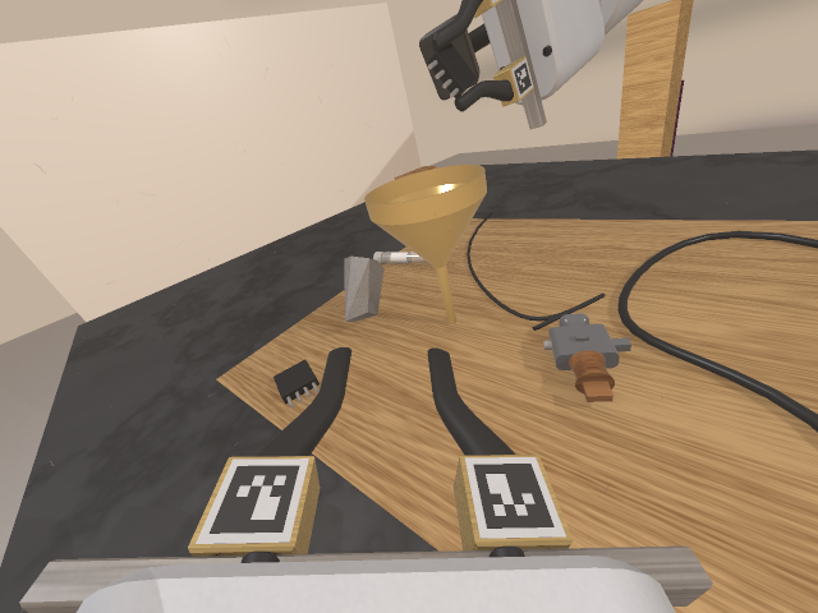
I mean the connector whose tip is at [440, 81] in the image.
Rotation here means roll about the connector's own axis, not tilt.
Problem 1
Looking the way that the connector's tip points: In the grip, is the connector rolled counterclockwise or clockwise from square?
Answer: clockwise

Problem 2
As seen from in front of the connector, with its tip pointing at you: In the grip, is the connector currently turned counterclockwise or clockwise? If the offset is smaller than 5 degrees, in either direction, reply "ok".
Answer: counterclockwise

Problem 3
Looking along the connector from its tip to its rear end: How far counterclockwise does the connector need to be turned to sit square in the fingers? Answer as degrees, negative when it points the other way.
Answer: -18

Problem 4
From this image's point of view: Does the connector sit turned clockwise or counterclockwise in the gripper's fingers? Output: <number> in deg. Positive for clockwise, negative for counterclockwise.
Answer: -18
